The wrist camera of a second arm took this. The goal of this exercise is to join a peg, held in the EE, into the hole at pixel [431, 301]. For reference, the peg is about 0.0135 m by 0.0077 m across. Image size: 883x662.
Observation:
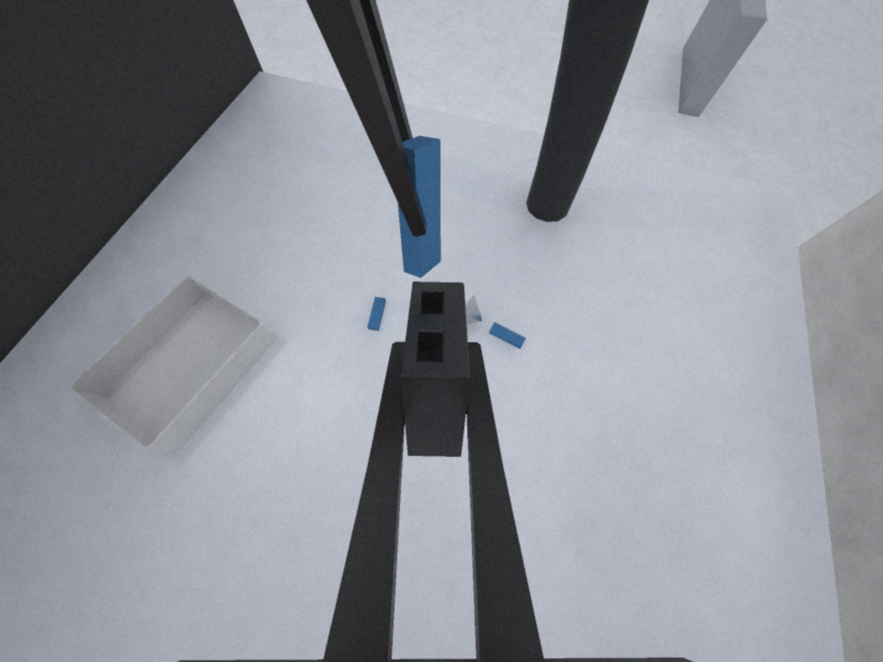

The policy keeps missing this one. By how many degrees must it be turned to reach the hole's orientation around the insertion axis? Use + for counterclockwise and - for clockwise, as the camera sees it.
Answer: 31.9°
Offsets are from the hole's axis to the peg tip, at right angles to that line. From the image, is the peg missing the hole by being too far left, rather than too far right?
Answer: Yes
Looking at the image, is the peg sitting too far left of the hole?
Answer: Yes
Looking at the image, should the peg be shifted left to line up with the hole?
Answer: No
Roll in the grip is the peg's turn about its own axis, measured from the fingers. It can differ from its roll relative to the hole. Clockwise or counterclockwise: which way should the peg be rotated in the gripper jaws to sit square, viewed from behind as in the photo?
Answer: Counterclockwise
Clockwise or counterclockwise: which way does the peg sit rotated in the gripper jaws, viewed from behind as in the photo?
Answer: Clockwise
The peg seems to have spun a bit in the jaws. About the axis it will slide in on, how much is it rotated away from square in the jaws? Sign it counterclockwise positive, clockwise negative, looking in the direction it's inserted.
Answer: -31.8°
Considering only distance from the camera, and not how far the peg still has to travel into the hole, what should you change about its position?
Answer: Move it closer to the camera
